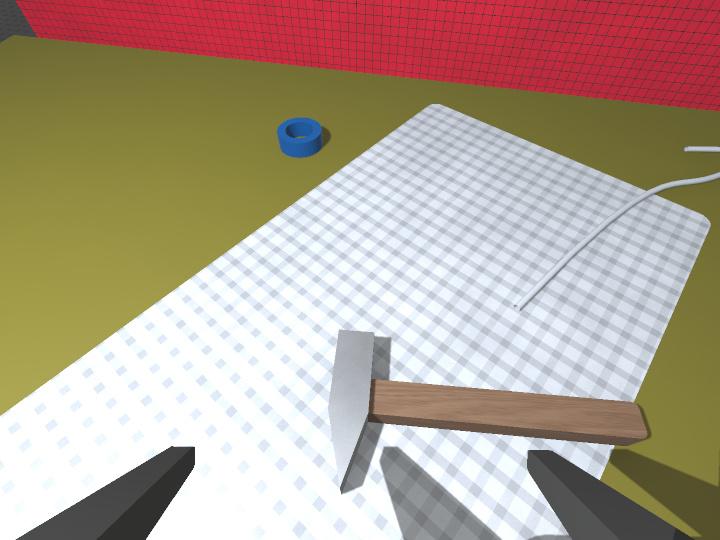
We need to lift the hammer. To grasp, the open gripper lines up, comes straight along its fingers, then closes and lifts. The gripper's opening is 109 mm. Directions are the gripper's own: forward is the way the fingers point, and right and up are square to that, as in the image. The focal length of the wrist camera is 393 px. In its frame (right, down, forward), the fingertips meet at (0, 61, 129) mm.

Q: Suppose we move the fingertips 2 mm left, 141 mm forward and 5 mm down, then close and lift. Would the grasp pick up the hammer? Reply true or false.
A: false

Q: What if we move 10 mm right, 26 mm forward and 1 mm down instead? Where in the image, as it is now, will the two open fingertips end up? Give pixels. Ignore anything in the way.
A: (248, 423) and (525, 426)

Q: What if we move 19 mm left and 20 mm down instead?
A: (139, 514) and (468, 518)

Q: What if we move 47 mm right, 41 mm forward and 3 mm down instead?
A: (343, 413) and (596, 416)

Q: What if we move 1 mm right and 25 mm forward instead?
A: (223, 423) and (501, 426)

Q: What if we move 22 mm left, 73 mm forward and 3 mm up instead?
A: (213, 375) and (425, 377)

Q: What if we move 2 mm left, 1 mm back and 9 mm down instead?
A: (189, 485) and (523, 489)
